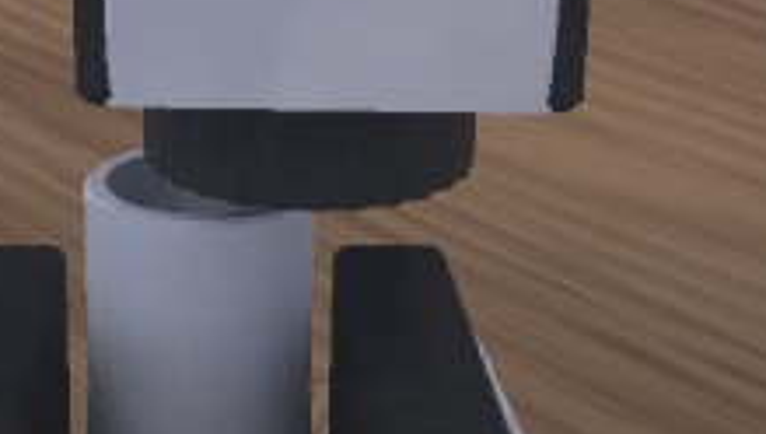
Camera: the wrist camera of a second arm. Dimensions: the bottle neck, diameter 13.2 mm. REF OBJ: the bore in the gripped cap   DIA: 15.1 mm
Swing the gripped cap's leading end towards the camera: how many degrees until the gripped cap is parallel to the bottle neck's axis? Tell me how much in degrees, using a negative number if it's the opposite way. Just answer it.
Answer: 0
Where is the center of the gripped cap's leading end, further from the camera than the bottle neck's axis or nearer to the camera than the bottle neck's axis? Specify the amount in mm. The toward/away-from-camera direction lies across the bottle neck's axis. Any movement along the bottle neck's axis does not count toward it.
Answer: Nearer, 0.4 mm
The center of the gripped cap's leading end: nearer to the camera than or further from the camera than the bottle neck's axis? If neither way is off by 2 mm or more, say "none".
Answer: none
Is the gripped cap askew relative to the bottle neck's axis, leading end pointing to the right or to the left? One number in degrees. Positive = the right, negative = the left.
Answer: 0
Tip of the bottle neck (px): (199, 179)
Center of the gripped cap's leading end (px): (307, 151)
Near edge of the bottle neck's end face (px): (194, 222)
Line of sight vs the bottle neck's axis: 70 degrees
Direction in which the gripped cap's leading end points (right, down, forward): [0.00, 0.97, 0.24]
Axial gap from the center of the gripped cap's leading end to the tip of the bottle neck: 1.9 mm
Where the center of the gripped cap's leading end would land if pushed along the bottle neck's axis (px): (307, 183)
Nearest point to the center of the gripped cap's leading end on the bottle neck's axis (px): (199, 148)
